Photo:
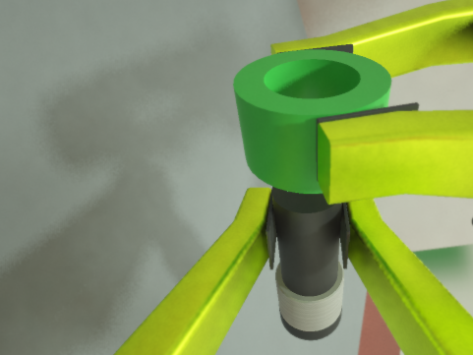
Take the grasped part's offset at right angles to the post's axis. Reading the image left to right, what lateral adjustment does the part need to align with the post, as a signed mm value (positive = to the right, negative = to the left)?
-2 mm
